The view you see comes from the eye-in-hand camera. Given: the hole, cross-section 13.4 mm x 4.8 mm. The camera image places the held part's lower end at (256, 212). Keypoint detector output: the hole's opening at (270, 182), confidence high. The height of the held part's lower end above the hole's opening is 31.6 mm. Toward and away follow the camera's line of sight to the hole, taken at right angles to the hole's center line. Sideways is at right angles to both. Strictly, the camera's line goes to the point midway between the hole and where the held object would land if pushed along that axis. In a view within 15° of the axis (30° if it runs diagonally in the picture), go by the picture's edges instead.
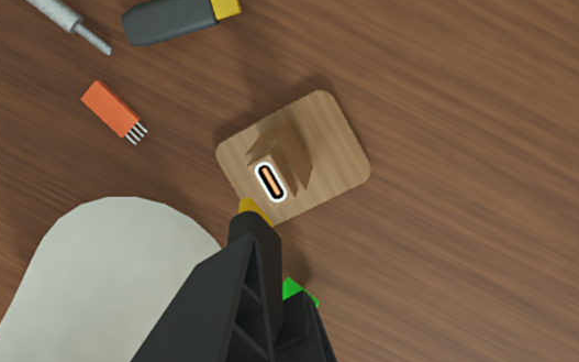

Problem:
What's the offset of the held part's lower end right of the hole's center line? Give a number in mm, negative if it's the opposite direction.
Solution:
0.1
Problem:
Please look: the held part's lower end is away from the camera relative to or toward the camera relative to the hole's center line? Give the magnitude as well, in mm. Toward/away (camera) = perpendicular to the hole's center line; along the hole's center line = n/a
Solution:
0.2 mm toward
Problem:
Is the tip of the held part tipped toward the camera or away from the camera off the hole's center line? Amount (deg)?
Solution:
11° toward
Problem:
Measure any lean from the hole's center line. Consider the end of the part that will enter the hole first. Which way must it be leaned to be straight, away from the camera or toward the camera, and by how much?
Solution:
Away from the camera, 11°
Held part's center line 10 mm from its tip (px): (255, 233)
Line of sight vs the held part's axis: 35°
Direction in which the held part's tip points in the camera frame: [0.01, -0.52, 0.85]
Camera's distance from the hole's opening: 20.9 cm
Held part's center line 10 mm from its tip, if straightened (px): (250, 225)
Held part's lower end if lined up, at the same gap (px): (255, 213)
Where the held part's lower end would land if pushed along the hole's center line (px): (271, 182)
